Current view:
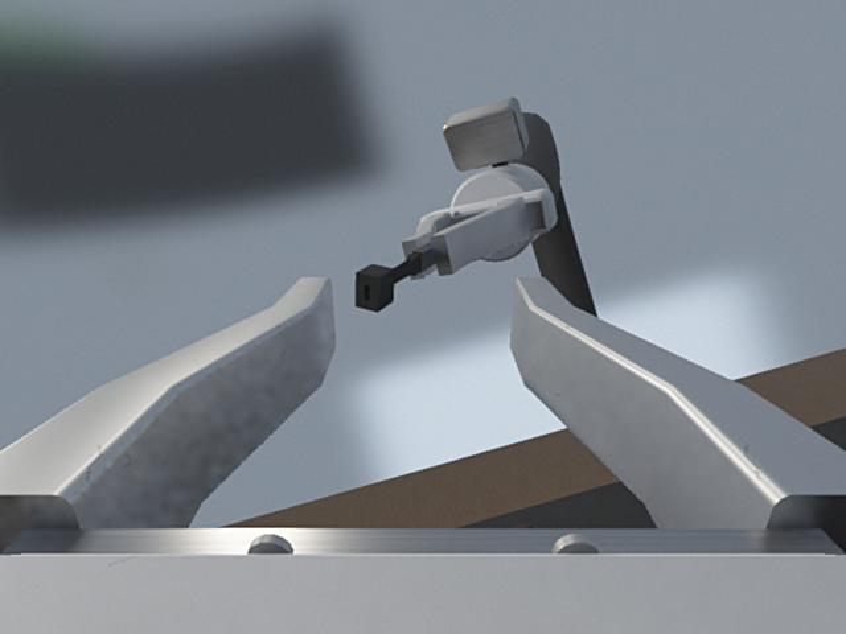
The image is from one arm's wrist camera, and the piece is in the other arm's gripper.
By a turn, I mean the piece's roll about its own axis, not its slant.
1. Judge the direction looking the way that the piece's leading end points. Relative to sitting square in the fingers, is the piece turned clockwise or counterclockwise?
counterclockwise
